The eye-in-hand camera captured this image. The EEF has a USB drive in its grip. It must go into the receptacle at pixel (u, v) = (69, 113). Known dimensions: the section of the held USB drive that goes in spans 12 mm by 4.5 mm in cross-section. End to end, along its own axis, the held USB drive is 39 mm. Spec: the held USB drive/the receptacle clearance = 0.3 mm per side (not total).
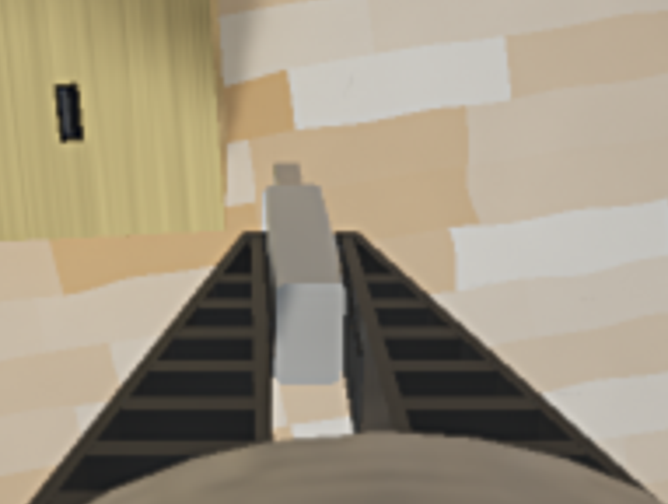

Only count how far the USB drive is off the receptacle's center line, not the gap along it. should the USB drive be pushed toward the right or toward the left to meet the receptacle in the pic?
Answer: toward the left
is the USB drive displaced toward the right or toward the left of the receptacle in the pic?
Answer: toward the right
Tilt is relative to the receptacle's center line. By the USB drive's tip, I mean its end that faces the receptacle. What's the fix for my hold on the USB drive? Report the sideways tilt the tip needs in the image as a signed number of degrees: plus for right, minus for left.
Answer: 2°
